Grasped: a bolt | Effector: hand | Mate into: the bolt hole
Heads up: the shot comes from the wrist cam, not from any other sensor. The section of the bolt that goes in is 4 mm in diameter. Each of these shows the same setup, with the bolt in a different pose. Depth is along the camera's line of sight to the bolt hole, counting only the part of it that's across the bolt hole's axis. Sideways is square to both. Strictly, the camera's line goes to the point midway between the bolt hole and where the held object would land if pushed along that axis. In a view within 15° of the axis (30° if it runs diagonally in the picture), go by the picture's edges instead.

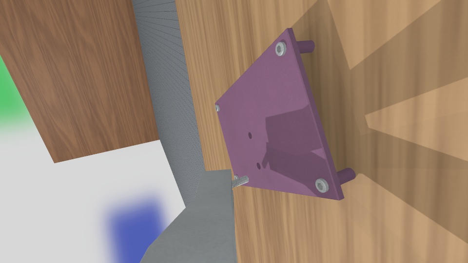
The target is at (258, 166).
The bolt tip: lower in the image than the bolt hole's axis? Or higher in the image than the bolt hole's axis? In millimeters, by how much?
4.8 mm lower
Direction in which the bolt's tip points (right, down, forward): [0.79, -0.16, 0.59]

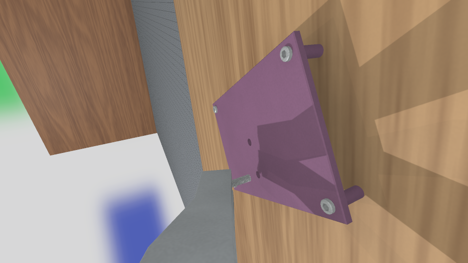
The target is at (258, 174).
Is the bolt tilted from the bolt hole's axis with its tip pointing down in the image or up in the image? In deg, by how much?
0.0 deg
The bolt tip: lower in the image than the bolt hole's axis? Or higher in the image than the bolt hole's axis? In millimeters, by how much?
0.0 mm
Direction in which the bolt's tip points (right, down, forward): [0.90, -0.22, 0.39]

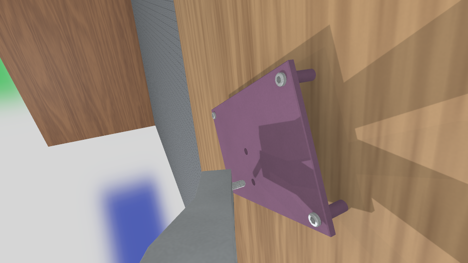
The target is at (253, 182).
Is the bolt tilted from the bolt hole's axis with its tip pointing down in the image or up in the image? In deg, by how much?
1.7 deg down
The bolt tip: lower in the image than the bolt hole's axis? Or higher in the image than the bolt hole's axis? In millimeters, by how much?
1.4 mm higher
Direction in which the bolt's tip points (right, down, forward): [0.66, -0.01, 0.75]

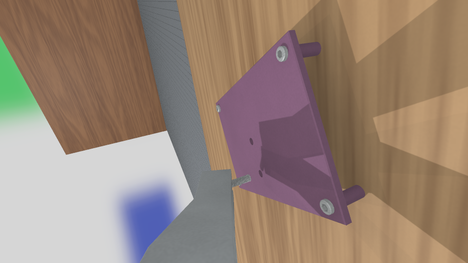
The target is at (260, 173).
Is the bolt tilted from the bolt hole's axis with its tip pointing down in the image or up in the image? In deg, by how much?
0.8 deg down
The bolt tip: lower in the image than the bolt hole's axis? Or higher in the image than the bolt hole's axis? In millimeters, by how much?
0.0 mm
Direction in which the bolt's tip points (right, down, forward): [0.90, -0.22, 0.39]

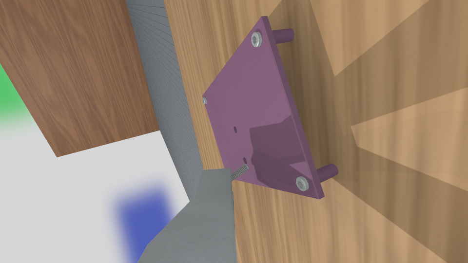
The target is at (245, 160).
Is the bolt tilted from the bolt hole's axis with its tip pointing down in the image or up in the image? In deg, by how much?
14.9 deg up
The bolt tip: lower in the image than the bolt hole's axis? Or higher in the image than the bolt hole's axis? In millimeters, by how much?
3.3 mm lower
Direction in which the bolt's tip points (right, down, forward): [0.81, -0.54, 0.25]

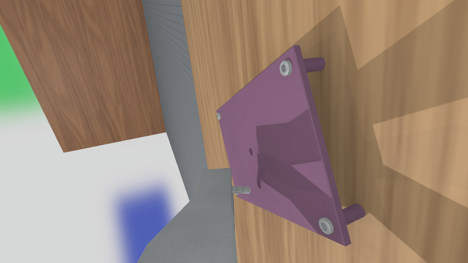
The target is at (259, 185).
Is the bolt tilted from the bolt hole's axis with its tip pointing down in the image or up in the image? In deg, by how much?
16.3 deg down
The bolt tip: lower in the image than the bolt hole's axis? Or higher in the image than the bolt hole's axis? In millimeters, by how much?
0.8 mm lower
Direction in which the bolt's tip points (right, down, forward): [0.88, 0.14, 0.45]

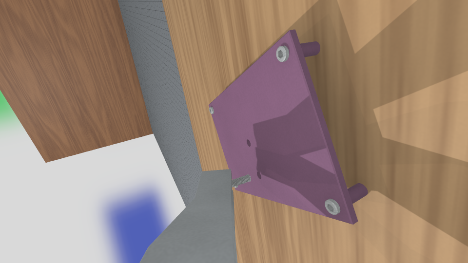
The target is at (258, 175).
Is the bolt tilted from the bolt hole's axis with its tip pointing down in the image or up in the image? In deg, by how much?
3.5 deg down
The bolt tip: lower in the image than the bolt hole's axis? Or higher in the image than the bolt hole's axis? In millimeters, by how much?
0.8 mm higher
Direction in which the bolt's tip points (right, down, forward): [0.90, -0.22, 0.39]
